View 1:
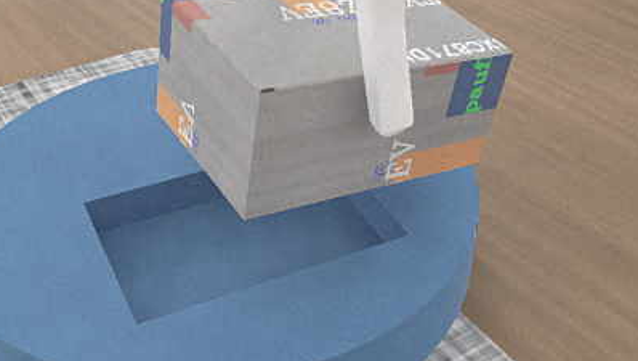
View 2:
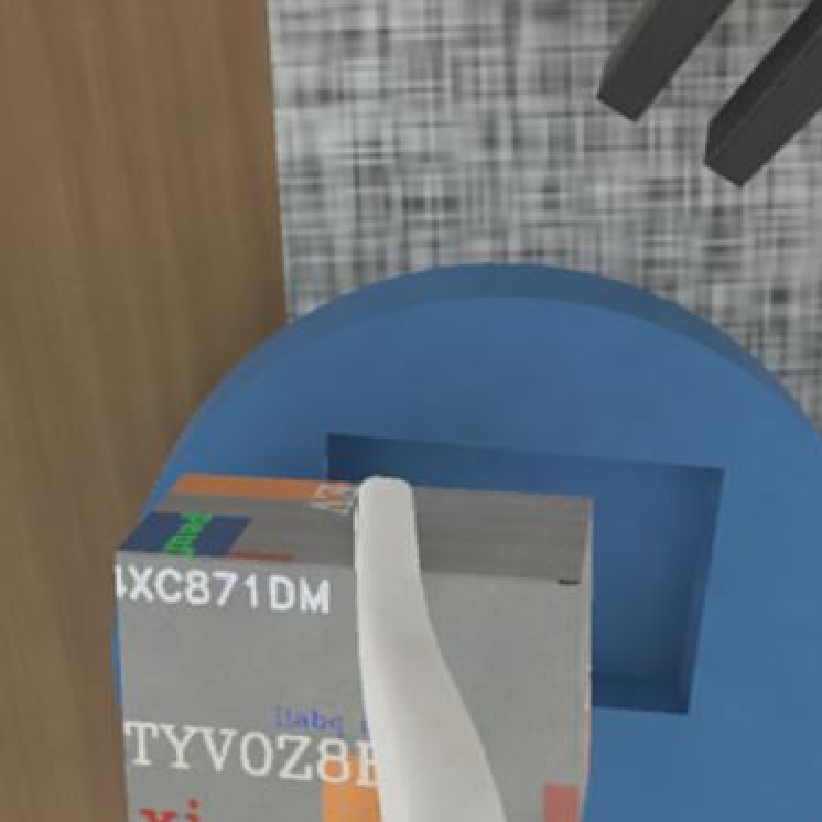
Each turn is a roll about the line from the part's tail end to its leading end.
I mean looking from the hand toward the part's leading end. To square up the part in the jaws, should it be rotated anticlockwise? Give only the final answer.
no
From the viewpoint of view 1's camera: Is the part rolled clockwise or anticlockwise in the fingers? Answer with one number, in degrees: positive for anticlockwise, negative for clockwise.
11.3
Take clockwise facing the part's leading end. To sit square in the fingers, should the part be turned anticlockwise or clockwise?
anticlockwise
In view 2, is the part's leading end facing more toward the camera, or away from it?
away
